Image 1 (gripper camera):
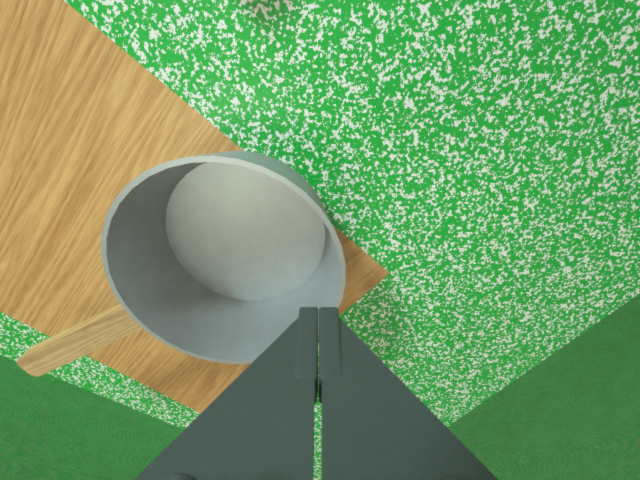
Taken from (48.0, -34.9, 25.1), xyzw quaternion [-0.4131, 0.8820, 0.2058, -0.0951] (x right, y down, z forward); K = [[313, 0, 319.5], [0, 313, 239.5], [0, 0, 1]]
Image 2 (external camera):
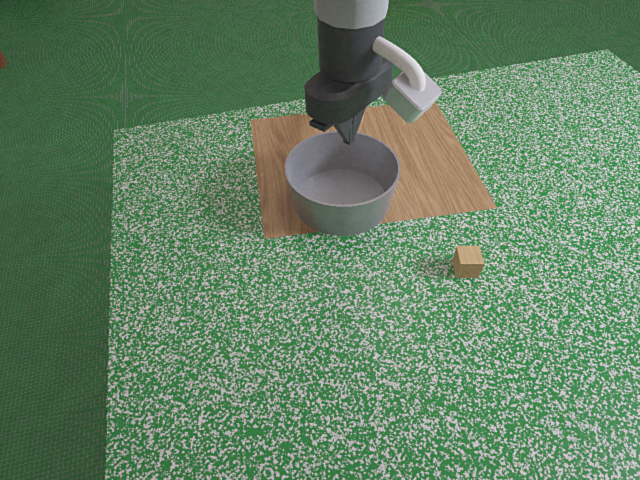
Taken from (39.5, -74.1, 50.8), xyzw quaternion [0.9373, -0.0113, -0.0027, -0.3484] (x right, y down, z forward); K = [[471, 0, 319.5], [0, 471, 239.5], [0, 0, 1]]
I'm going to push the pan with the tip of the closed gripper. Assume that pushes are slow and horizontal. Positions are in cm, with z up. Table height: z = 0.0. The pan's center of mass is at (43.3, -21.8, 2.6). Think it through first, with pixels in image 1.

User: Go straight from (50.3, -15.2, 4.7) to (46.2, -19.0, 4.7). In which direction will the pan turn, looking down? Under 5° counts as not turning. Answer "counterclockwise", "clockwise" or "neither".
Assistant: Center of mass: (234, 251)
Path: (95, 250) to (172, 258)
The line of the push goes through the center of mass.
That leaves almost no lever to turn it.
Answer: neither
